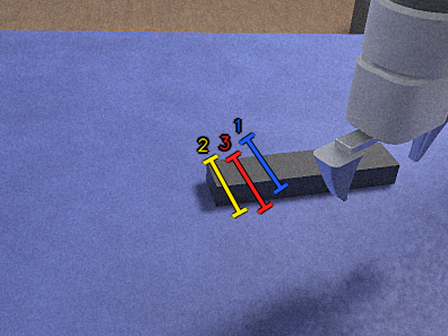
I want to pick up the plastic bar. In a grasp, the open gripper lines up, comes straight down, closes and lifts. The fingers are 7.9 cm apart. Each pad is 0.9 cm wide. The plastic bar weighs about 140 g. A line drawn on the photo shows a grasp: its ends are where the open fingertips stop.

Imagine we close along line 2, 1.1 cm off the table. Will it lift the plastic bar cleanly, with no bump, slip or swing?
Yes.
